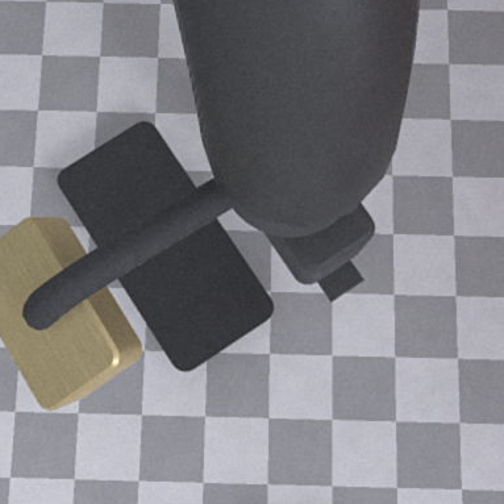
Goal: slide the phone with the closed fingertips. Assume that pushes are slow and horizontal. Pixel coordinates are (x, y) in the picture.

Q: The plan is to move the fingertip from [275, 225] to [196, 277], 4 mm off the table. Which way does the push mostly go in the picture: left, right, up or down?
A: left

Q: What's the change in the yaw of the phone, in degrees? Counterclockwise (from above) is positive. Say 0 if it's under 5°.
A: -19
